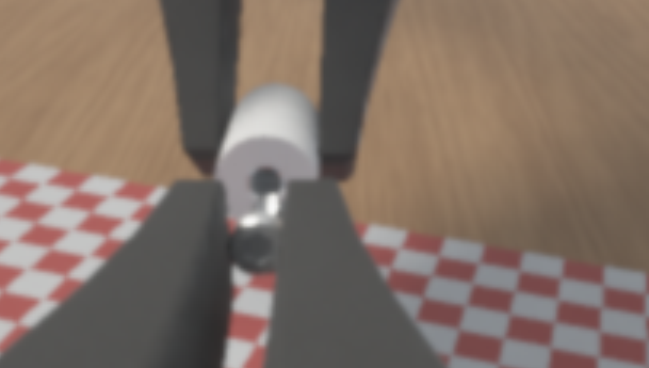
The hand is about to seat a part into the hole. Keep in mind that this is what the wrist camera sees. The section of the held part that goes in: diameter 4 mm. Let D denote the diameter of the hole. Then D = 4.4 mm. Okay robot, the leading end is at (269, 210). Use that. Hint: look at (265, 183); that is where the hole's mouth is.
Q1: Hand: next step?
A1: Swing the part's back end 11 degrees to the far side, pivoting on its leading end. Move the part 1.0 mm left. Then guide it straight in.

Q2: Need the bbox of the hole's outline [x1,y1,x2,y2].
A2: [248, 168, 282, 199]

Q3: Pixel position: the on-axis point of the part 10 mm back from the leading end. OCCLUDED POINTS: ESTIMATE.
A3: (263, 229)

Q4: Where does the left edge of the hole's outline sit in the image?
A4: (249, 180)

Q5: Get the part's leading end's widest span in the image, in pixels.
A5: 33

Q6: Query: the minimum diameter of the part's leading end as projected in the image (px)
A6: 32

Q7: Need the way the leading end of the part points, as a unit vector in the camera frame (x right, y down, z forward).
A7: [-0.01, -0.23, 0.97]

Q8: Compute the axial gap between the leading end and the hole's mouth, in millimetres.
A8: 9.2

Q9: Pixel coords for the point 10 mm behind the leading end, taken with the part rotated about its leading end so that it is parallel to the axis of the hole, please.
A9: (263, 245)

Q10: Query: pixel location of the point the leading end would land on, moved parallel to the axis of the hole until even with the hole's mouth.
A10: (274, 182)
